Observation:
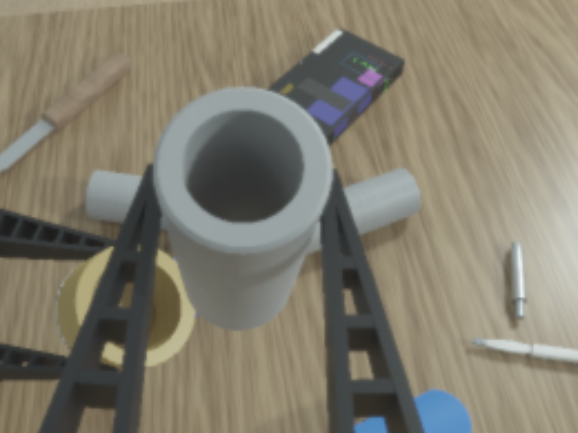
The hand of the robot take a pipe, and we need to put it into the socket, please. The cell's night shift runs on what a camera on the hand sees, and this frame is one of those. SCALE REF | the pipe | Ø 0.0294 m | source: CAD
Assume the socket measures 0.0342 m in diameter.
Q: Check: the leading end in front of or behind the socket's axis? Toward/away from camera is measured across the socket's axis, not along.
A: Behind
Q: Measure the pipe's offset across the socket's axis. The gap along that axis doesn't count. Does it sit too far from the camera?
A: Yes.
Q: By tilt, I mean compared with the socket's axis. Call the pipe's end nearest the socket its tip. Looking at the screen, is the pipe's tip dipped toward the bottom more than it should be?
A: Yes
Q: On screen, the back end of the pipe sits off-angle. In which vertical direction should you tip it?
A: Down
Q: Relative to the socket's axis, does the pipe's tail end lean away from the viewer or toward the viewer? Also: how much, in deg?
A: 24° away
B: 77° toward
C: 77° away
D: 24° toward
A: D
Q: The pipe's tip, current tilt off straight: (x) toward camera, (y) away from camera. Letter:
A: y
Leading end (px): [238, 277]
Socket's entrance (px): [137, 305]
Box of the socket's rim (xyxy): [90, 258, 181, 352]
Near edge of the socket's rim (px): [93, 318]
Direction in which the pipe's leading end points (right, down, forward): [0.00, 0.47, 0.88]
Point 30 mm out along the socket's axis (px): [168, 295]
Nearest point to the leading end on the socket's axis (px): [225, 276]
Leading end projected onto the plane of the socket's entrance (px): [147, 306]
